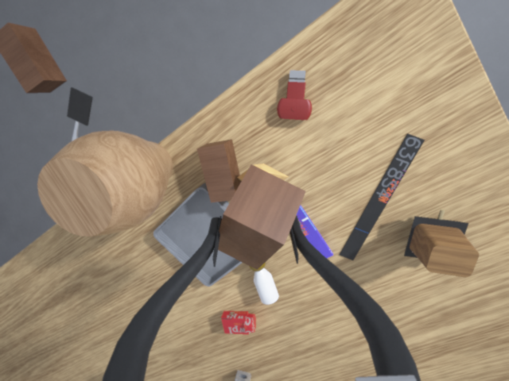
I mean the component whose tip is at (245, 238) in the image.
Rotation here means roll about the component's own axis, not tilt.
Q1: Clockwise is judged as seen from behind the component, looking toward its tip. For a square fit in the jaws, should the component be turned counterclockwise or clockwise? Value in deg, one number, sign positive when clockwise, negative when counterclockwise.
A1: -26
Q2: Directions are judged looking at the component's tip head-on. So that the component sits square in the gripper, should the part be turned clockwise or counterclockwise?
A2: clockwise
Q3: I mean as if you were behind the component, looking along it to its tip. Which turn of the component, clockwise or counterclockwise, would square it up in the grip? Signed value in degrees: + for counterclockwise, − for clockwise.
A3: +26
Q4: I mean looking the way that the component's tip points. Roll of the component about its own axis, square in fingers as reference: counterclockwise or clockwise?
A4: clockwise
